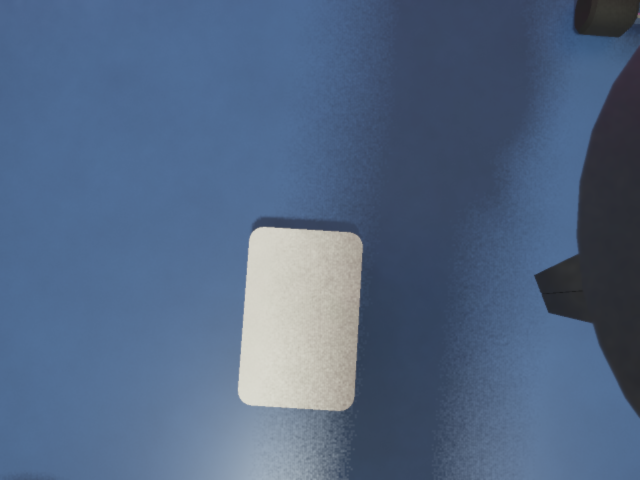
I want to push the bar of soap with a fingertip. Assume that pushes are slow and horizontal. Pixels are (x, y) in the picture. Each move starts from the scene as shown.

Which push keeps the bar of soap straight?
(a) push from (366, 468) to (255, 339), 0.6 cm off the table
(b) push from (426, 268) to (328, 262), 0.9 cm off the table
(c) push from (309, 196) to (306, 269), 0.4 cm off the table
(c)
